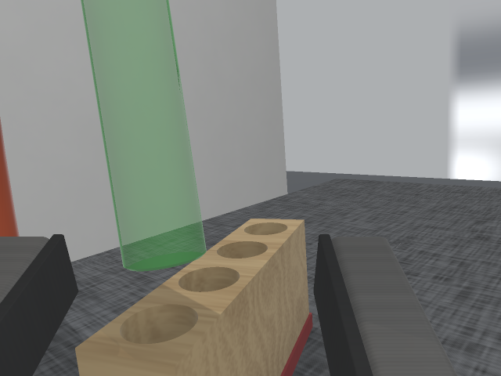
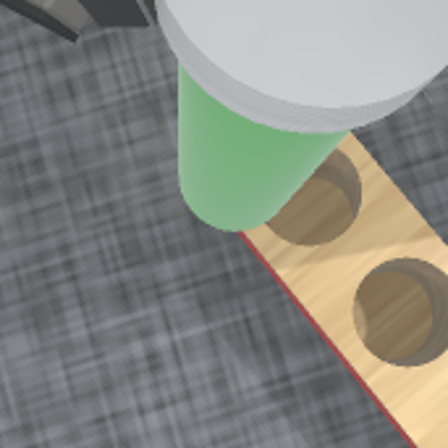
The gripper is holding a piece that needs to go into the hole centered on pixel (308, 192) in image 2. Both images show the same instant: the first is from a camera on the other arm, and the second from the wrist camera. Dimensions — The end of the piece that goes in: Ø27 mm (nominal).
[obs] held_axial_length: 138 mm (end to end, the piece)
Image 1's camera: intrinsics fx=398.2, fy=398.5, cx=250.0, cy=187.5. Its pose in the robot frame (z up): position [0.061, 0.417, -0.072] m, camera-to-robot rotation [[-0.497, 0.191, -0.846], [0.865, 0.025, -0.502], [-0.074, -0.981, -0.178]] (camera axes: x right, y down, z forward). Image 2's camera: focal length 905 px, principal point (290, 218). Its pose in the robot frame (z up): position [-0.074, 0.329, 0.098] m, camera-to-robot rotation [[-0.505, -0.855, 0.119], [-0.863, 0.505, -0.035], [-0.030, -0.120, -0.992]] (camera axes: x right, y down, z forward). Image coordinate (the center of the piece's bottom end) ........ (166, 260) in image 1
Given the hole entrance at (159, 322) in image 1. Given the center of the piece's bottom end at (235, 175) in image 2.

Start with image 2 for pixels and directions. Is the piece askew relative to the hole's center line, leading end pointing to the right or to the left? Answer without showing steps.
Left
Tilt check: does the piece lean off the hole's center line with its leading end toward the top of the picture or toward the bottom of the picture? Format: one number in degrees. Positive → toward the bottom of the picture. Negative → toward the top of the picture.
0
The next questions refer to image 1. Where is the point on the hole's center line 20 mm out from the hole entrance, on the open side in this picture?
(153, 272)
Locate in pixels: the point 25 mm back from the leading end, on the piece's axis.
(154, 185)
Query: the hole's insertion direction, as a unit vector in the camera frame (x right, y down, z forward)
[0.07, 0.98, 0.18]
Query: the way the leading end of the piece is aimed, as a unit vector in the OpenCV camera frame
[0.14, 0.99, 0.04]
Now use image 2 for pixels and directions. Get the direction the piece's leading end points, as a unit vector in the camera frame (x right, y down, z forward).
[-0.12, 0.11, 0.99]
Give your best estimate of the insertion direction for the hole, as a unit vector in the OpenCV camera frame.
[0.03, 0.12, 0.99]
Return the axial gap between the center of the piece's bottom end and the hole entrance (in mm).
29.7
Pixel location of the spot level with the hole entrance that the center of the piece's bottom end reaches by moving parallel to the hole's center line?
(244, 194)
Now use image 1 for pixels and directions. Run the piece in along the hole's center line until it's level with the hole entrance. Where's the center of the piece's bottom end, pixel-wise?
(175, 342)
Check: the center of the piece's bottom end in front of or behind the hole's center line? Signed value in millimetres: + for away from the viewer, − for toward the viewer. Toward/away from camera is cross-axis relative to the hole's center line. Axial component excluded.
-16.8
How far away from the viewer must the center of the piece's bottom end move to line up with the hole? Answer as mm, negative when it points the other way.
+16.8
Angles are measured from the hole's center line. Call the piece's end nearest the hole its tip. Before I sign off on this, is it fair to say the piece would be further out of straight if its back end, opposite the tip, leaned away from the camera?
Yes
